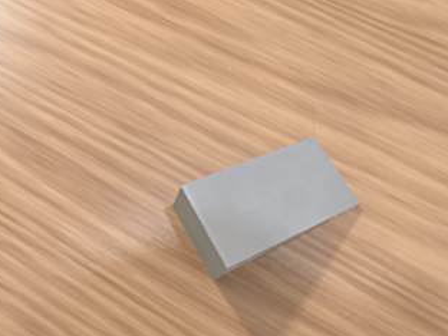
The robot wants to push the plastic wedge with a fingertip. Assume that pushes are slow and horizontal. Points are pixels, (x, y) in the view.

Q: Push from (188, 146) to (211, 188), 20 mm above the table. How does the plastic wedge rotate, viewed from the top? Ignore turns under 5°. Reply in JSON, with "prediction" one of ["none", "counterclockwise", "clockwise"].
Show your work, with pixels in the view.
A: In the view, it goes mostly down.
The center of mass is at (250, 209). Projected to the push's height, it's at (256, 203).
The push's line passes left of the center of mass.
Pushing down, left of the center of mass, turns it counterclockwise.
Answer: {"prediction": "counterclockwise"}
